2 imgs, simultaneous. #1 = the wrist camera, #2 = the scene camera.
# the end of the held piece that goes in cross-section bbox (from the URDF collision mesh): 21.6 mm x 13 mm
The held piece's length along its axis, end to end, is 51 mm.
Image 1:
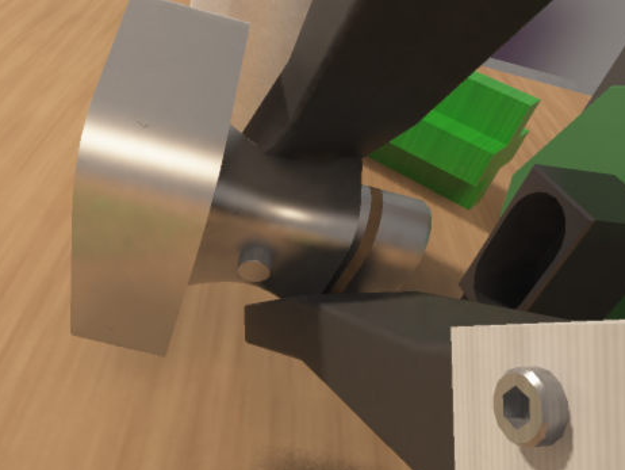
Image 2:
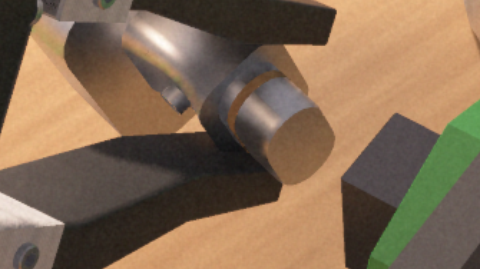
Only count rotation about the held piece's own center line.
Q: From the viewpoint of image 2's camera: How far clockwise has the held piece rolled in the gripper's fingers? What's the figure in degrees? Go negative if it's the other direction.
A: +31
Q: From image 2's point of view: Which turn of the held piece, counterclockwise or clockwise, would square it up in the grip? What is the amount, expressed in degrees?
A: 31° counterclockwise
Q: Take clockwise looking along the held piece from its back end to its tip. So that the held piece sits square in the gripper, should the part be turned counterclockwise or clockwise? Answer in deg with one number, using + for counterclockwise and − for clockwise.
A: -31
